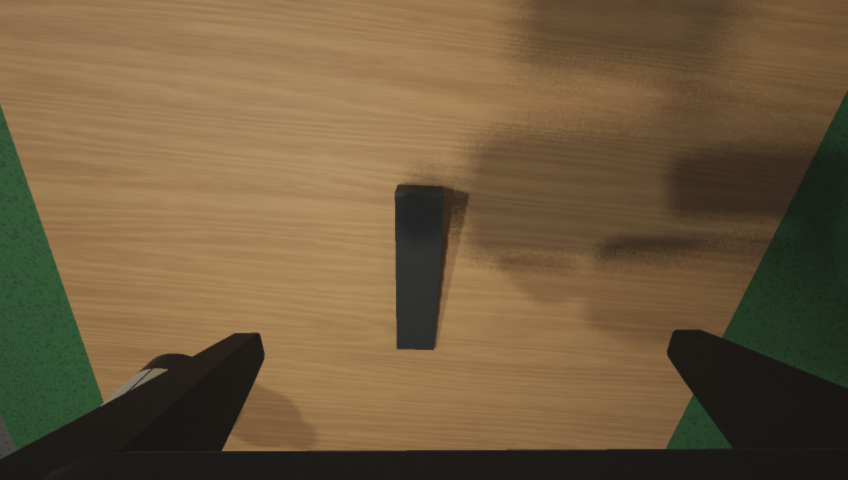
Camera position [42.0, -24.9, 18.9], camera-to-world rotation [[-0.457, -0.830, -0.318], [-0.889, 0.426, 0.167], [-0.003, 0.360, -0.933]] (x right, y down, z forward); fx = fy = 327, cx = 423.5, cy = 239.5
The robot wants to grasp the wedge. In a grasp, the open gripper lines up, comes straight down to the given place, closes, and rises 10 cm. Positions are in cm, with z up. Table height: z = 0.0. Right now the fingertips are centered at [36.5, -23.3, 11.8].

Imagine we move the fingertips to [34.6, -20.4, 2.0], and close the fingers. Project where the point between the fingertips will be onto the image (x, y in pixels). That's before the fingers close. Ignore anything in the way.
[414, 274]

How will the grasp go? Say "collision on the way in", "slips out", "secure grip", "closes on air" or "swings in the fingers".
closes on air
